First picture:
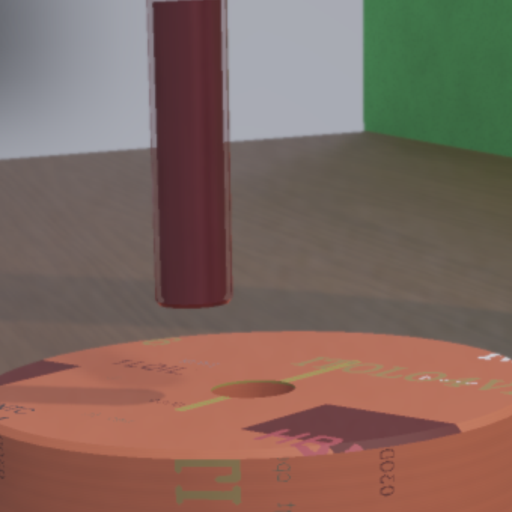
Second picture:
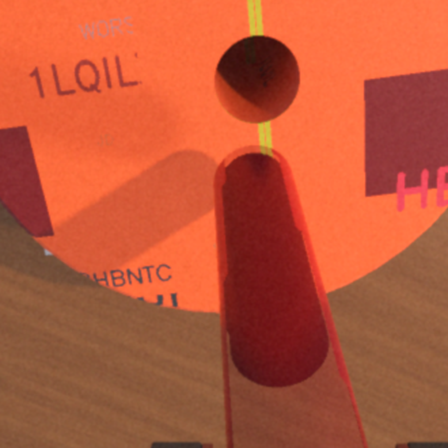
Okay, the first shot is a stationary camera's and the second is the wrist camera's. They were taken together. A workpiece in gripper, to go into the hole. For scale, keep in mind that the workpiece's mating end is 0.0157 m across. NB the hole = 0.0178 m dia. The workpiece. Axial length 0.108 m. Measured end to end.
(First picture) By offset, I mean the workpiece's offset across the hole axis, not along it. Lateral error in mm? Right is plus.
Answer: -11.7 mm
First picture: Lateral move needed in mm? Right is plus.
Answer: 11.7 mm
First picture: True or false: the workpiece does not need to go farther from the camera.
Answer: False
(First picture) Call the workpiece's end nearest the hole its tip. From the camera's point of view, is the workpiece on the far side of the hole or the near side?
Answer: The near side
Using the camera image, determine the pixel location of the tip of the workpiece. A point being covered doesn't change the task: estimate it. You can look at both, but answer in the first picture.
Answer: (193, 303)
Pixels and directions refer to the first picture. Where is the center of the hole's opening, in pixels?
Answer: (253, 388)
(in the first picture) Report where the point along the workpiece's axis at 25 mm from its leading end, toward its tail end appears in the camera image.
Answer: (190, 178)
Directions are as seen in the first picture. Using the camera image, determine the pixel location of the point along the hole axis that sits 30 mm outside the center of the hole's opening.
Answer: (249, 246)
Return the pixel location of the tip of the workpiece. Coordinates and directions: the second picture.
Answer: (253, 182)
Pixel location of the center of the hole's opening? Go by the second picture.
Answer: (257, 80)
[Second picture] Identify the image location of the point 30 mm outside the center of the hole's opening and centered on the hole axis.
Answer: (267, 128)
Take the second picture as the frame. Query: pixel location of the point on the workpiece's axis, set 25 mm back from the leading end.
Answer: (261, 237)
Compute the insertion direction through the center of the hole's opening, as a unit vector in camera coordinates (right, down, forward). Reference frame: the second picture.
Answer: [0.00, -0.58, 0.81]
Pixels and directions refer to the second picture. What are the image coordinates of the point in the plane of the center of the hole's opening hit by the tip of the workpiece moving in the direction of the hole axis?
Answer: (247, 147)
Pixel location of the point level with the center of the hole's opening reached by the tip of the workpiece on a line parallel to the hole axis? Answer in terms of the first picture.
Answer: (197, 399)
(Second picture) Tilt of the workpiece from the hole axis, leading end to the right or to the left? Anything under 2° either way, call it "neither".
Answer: neither
